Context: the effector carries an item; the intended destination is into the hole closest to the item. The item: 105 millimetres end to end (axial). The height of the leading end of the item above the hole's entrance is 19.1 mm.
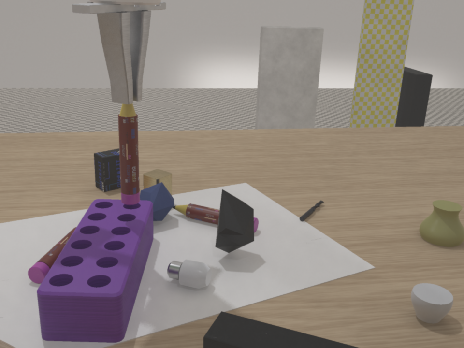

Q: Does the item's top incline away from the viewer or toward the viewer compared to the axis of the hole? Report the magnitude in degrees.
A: 0.0°

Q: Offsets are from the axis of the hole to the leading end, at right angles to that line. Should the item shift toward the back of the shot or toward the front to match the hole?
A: Toward the back

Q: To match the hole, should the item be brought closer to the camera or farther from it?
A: Farther
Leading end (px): (130, 201)
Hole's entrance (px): (126, 217)
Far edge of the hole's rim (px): (126, 213)
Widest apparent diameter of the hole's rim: 19 px
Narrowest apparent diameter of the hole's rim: 8 px
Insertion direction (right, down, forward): [-0.04, 0.94, 0.35]
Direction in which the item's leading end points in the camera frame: [-0.04, 0.94, 0.35]
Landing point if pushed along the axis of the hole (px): (131, 220)
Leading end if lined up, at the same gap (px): (126, 199)
